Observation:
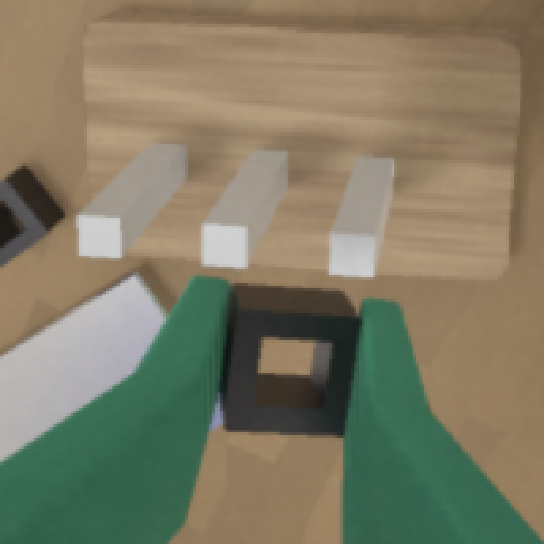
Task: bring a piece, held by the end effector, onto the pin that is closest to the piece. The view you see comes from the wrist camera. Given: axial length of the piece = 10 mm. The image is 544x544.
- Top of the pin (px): (352, 255)
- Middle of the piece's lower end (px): (282, 342)
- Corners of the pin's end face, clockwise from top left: (330, 233), (375, 236), (373, 277), (329, 274)
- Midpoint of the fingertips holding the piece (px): (287, 354)
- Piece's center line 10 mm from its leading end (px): (293, 374)
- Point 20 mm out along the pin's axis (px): (335, 314)
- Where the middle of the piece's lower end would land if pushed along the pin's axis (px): (324, 228)
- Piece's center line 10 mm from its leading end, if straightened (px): (266, 385)
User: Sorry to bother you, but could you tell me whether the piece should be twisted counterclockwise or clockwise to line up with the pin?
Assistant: Counterclockwise
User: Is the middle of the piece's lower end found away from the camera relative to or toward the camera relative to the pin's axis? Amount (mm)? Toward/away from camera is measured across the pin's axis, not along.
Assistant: 2.7 mm toward
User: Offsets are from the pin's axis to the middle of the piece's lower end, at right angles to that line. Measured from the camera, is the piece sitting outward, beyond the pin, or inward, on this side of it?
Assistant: Inward
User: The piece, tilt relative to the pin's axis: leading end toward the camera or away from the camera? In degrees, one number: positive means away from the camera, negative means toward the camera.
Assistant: 13
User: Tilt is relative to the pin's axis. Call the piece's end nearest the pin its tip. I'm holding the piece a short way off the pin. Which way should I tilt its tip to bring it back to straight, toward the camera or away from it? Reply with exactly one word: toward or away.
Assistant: toward
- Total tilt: 19°
